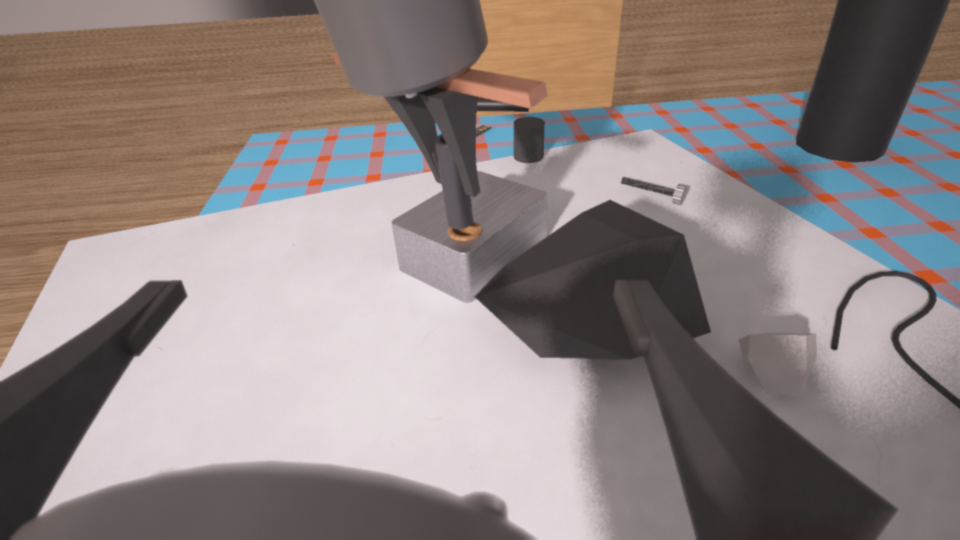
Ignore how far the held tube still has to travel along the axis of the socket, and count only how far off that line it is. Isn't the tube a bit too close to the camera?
Yes

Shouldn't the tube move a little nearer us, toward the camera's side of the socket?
No

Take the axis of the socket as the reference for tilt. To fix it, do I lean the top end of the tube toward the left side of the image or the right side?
Right side

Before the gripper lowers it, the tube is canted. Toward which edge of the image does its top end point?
Left

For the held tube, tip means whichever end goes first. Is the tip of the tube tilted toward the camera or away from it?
away

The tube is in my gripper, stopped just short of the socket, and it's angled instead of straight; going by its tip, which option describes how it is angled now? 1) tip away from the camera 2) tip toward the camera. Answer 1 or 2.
1

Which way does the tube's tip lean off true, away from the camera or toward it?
Away

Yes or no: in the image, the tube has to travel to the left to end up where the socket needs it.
No

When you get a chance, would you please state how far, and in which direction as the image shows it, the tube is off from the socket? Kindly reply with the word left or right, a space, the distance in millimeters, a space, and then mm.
left 2.2 mm

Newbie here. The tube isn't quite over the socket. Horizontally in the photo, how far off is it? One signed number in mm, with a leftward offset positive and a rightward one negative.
+2.2 mm
